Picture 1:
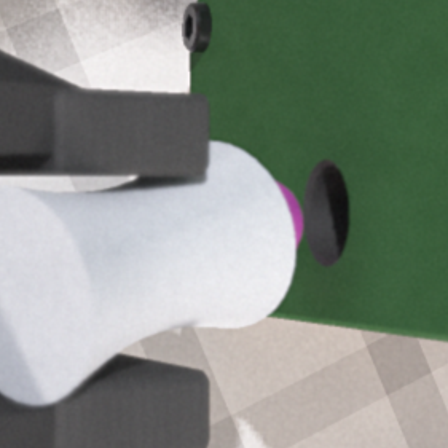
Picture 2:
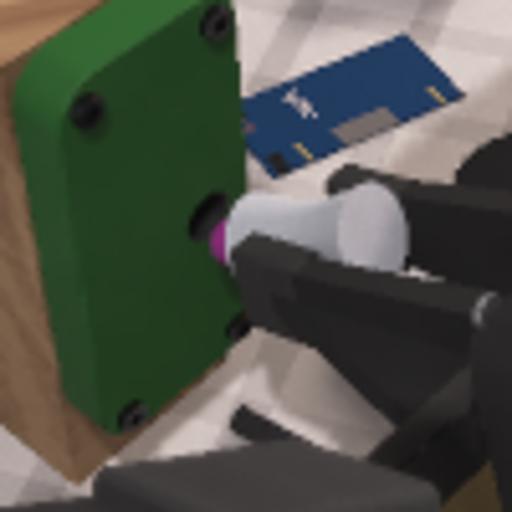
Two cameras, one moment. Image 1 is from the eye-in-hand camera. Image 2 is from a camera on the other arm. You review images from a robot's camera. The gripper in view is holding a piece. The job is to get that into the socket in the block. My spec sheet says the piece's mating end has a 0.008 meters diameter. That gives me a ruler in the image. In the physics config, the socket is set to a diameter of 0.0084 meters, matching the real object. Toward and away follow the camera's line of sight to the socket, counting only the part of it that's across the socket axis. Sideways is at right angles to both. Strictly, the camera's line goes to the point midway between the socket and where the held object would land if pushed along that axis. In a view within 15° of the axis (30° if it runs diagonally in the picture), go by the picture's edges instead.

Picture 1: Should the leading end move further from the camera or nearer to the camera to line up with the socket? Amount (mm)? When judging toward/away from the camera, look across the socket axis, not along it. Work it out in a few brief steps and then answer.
Picture 1: leading end at (270, 218), socket at (325, 213)
Picture 2: leading end at (226, 243), socket at (208, 216)
Let g be the gap along the axis, d the offset away from picture 1's camera, and s the offset downward in picture 1
s ≈ 0.5 mm
In picture 1 it looks 4.8 mm out along the axis: 0.9 g + 0.43 d = 4.8
In picture 2 it looks 2.1 mm across the axis (down is positive): 0.57 d - 0.82 s = 2.1
Solving: g = 3.2 mm, d = 4.4 mm
Answer: 4.4 mm nearer
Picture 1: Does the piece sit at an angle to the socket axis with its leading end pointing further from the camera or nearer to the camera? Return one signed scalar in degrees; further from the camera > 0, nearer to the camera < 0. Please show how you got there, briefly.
If it were straight, the piece would be seen about 67° from end-on
It's seen about 38° from end-on
Its rear end leans 67 - 38 = 29° nearer to the camera, so its leading end points further from the camera
Answer: 29
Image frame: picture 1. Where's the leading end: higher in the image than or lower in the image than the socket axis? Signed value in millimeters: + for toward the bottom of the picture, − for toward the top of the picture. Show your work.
Leading end at (270, 218), socket at (325, 213)
Gap along the axis ≈ 3.3 mm
Pushed straight in, it lands at (304, 218)
Its miss has a component of 5.2 px toward the bottom of the picture
Scale that way ≈ 11.27 px/mm
Offset = 5.2 / 11.27 = 0.5 mm
Answer: 0.5
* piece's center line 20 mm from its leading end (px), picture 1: (118, 264)
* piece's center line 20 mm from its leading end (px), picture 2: (318, 239)
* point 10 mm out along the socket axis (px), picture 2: (253, 246)
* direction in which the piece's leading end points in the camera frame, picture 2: [-0.72, 0.11, 0.68]
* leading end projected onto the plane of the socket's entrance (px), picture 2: (211, 234)
